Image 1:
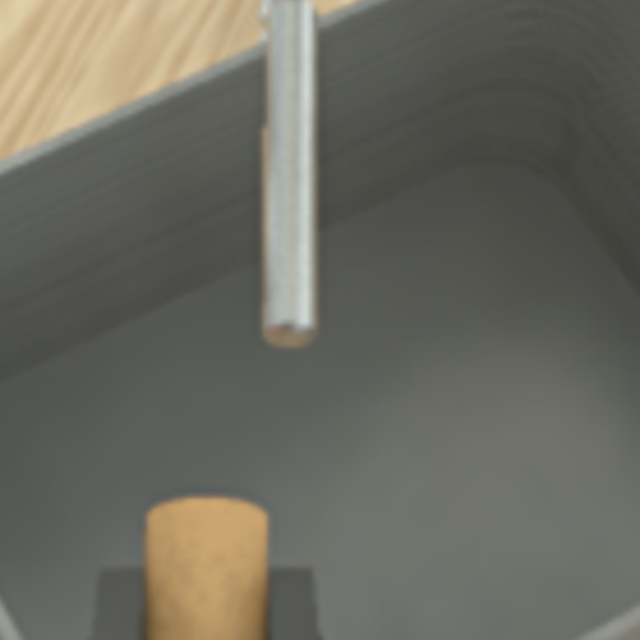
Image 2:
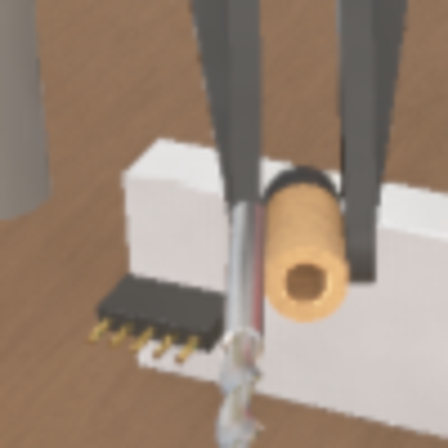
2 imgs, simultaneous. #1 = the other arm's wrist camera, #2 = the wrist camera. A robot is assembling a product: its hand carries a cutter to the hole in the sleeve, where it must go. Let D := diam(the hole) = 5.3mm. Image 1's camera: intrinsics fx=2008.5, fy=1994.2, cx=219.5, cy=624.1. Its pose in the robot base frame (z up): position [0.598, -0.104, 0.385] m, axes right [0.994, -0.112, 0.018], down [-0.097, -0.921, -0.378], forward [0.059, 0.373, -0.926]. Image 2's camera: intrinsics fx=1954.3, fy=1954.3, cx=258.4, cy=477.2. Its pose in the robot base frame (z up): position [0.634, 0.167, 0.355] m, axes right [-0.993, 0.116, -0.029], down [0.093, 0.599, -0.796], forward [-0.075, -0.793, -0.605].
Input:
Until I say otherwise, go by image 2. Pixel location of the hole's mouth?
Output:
(305,284)

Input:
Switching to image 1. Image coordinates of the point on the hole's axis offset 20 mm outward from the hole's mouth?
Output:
(207,305)

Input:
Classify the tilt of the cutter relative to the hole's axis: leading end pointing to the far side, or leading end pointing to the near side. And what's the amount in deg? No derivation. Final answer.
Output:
0.0 degrees

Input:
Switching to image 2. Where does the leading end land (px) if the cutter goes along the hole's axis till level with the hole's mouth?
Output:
(249,179)

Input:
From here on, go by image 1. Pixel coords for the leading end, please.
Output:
(289,338)

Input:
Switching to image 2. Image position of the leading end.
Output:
(248,216)

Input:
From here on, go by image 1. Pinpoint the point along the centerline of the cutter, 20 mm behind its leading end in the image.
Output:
(291,118)

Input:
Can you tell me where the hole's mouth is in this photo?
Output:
(206,519)

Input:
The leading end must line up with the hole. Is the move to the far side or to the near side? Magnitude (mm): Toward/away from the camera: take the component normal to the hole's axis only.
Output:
13.7 mm to the far side

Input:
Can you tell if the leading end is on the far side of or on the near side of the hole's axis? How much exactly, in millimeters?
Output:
13.7 mm to the near side

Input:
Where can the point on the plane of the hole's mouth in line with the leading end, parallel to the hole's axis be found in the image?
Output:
(290,458)

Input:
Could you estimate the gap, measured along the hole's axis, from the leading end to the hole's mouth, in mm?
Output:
10.3

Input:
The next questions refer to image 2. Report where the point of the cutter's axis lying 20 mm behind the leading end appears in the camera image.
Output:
(245,298)

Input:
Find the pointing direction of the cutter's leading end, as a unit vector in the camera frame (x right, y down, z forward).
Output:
[0.01, -0.53, 0.85]

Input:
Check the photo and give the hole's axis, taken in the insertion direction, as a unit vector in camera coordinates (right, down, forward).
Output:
[0.00, -0.53, 0.84]

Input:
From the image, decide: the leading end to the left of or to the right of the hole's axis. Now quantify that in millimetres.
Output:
6.4 mm left

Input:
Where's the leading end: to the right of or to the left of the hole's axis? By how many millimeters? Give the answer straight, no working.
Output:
6.4 mm left
